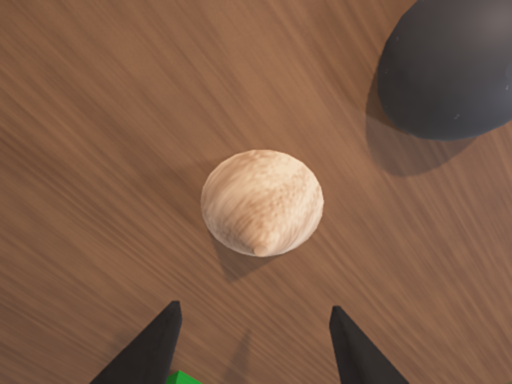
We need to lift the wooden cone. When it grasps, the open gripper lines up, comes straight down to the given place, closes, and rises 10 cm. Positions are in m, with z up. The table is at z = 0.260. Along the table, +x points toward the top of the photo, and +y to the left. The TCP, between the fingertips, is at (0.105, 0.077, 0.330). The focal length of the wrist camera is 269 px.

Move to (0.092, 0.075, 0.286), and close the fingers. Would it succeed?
No.

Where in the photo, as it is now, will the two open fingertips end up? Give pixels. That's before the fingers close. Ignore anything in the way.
(209, 257) and (312, 260)

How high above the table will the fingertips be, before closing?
0.026 m

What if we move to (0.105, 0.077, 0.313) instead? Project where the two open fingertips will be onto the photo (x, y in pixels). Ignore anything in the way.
(192, 276) and (321, 280)
